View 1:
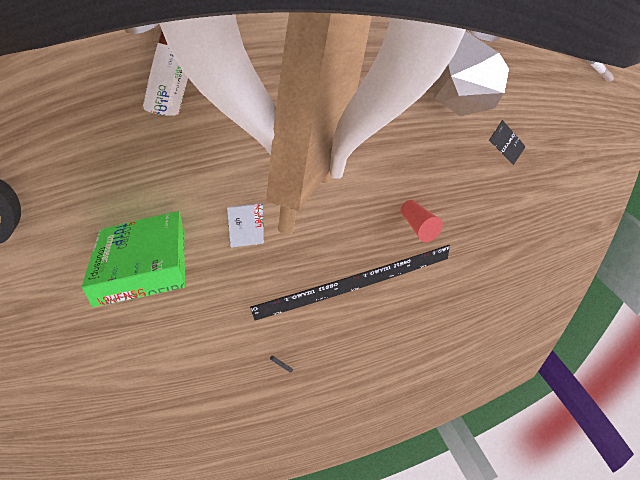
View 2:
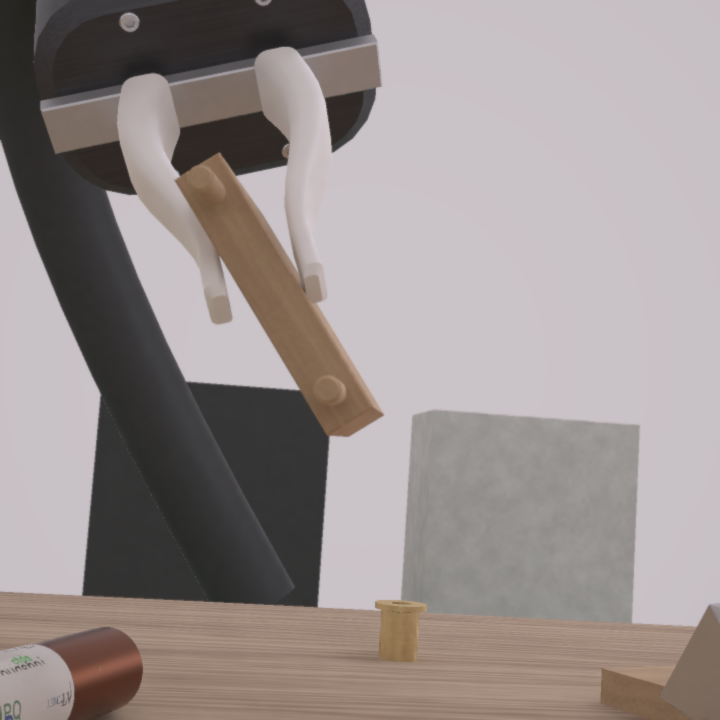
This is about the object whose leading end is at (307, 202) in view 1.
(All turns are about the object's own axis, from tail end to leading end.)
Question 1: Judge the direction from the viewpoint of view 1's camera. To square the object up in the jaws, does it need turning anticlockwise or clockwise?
anticlockwise

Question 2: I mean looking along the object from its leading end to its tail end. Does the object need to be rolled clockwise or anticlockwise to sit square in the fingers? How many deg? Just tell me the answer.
clockwise, 18 deg

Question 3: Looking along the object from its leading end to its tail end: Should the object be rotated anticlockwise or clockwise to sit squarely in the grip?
clockwise

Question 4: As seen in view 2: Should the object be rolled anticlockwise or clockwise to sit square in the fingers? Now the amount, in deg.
clockwise, 18 deg
